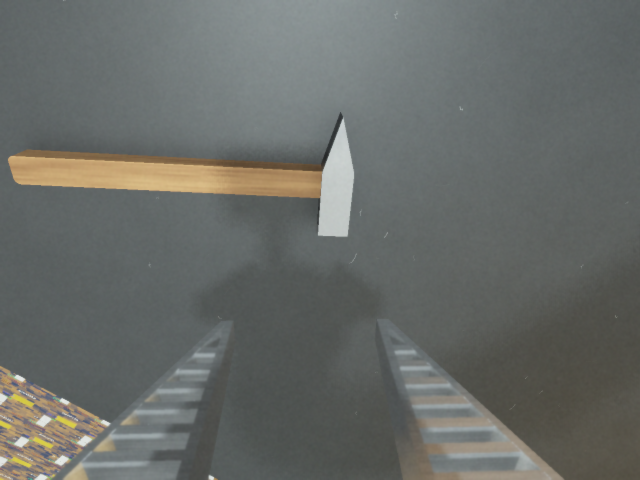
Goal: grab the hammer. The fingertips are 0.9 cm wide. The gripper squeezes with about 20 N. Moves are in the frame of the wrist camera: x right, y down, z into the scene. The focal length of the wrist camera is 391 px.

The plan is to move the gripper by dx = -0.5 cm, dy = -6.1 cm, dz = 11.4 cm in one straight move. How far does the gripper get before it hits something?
All the way
